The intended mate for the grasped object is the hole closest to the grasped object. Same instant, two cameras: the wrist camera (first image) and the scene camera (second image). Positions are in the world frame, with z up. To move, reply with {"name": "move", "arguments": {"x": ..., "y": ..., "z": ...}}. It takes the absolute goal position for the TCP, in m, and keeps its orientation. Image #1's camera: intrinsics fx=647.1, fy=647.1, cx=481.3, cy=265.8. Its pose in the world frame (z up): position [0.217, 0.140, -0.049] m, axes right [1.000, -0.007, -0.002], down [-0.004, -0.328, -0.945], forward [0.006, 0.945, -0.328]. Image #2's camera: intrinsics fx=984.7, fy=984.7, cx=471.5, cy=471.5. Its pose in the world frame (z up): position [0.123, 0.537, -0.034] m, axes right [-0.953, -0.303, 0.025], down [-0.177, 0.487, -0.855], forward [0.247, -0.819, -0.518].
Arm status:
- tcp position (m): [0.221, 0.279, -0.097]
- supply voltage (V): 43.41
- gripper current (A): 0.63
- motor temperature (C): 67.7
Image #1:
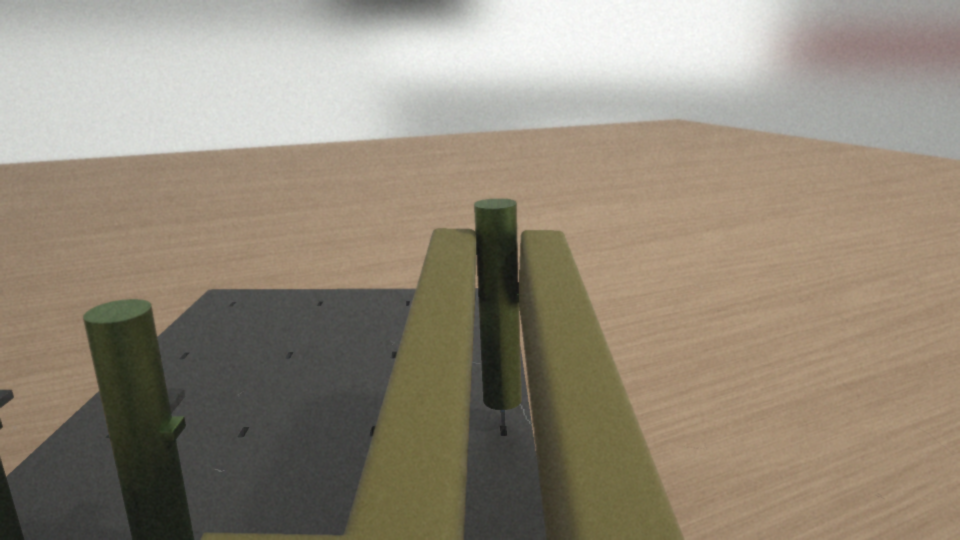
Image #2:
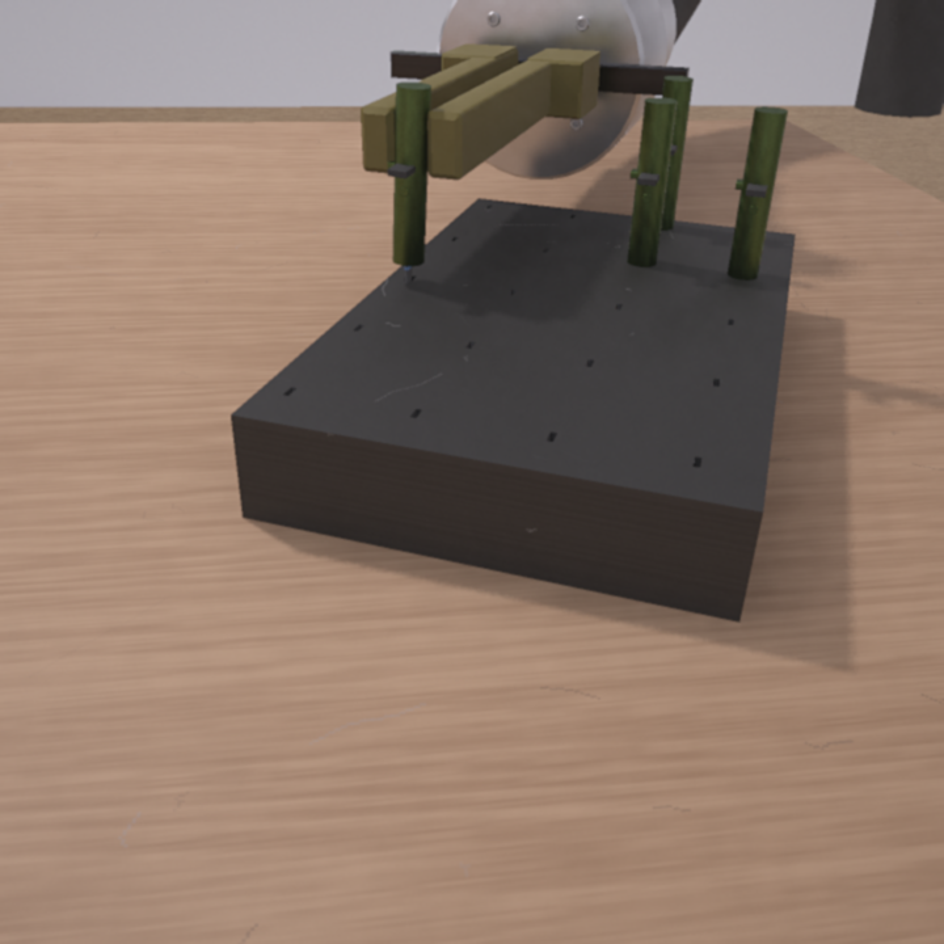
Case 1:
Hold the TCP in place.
{"name": "move", "arguments": {"x": 0.221, "y": 0.279, "z": -0.097}}
